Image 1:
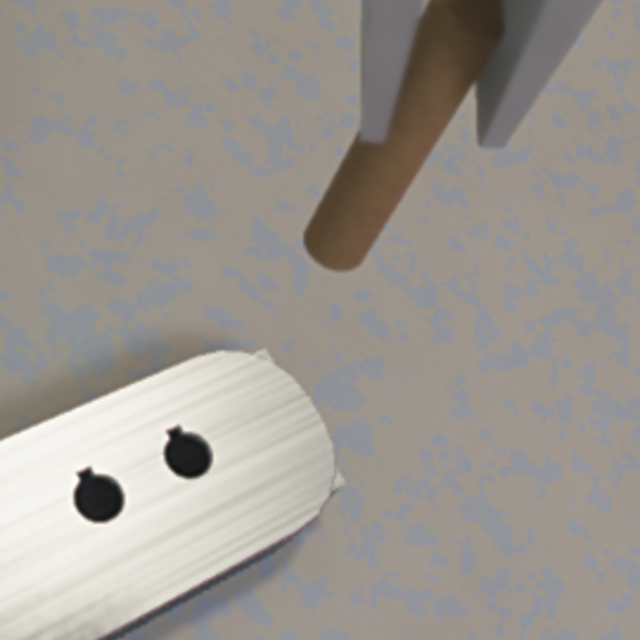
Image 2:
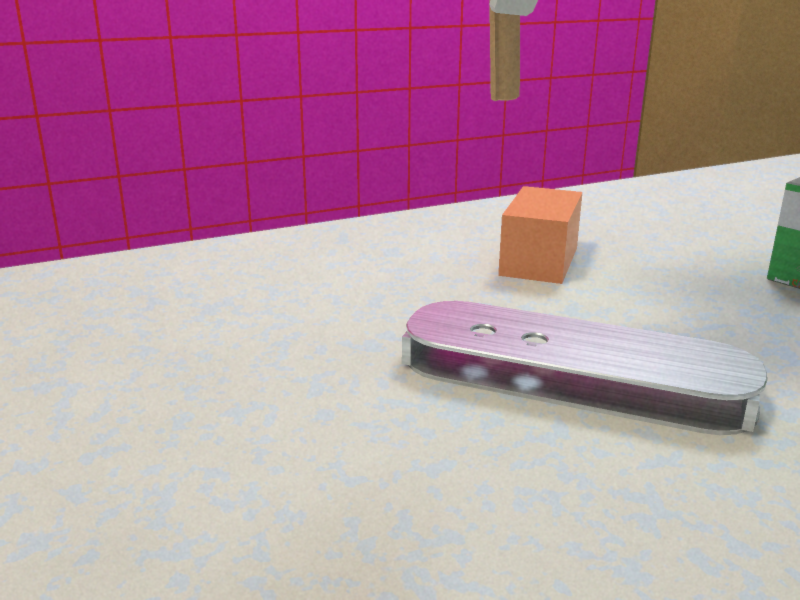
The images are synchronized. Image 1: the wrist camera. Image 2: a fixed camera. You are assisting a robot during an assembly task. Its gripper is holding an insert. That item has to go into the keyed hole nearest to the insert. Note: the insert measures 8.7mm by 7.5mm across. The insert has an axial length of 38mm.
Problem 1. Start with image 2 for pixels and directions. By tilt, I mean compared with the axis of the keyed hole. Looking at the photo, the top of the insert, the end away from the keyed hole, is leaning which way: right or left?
left
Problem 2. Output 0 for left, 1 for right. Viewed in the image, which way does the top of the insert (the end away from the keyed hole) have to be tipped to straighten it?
1
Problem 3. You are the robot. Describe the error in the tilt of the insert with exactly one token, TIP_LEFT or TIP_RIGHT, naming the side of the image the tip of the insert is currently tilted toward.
TIP_RIGHT
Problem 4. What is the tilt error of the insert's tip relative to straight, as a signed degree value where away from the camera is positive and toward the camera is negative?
+5°
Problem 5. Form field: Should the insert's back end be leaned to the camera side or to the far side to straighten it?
The back end should be leaned 5° to the far side.
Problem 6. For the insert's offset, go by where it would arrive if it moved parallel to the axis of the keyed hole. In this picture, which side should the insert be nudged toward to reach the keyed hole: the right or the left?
It should be nudged toward the left.
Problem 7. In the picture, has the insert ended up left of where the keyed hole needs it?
No
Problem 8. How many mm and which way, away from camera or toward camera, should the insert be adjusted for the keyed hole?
0.6 mm away from the camera.
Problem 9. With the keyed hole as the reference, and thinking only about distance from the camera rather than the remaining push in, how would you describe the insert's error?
Closer to the camera than the target
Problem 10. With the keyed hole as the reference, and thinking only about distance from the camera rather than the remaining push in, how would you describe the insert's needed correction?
Further from the camera
